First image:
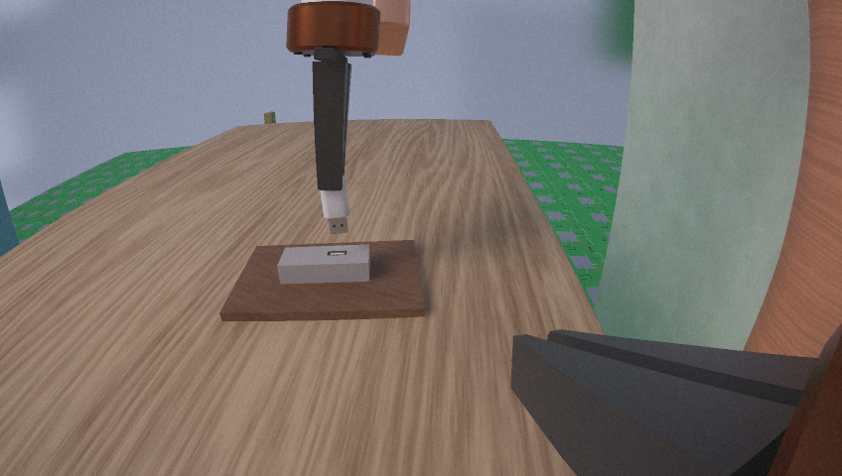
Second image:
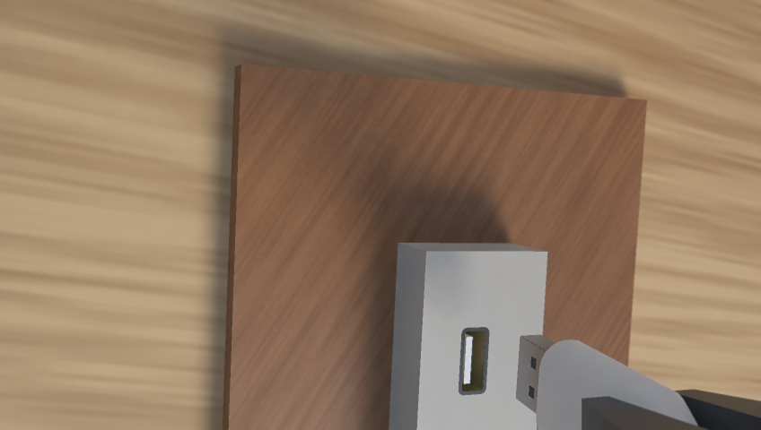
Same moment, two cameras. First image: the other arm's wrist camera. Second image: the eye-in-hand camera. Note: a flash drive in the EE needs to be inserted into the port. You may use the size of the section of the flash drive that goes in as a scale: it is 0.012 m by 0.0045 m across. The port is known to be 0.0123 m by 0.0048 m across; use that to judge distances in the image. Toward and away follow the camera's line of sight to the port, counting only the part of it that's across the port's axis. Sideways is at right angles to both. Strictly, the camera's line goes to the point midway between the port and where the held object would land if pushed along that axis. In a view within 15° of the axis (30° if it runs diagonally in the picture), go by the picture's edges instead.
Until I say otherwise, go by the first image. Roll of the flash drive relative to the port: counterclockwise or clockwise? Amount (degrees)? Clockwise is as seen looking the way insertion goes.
1° counterclockwise
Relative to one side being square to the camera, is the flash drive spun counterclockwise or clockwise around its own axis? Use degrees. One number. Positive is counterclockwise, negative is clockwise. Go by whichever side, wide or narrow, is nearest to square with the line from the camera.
-7
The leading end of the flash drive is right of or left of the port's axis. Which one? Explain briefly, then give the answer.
Leading end at (339, 232), port at (337, 253)
Gap along the axis ≈ 16.7 mm
Pushed straight in, it lands at (341, 254)
Its miss has a component of 4.2 px right
Scale that way ≈ 1.43 px/mm
Offset = 4.2 / 1.43 = 2.9 mm
=> right
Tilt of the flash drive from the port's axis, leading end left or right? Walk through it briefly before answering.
Leading end at (339, 232)
20 mm back along its center line: (335, 204)
If it were straight, that would be at (336, 204)
The difference has a component of 1.5 px left
At about 1.52 px/mm, that's 1.5 / 1.52 = 1.0 mm
Its tail end leans asin(1.0 / 20) = 3° that way, so its leading end points right
=> right
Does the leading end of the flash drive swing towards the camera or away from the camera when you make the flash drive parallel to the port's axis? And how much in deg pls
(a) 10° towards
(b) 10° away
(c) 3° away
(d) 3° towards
c
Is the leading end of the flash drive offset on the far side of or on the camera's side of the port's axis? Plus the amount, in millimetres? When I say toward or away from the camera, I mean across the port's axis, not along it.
2.5 mm to the camera's side
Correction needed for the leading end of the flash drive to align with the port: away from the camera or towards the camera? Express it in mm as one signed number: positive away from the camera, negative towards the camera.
2.5
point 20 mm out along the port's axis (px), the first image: (334, 226)
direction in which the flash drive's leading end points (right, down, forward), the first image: [0.08, 0.92, 0.39]
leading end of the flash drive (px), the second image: (528, 366)
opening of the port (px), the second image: (473, 361)
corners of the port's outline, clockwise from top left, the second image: (465, 331), (486, 330), (482, 390), (461, 391)
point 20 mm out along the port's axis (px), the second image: (526, 389)
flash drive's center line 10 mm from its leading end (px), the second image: (556, 385)
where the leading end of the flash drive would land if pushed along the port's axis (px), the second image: (484, 345)
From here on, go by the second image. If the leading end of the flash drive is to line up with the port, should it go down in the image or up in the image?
down
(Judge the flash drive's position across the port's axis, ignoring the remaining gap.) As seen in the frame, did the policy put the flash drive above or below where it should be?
Above
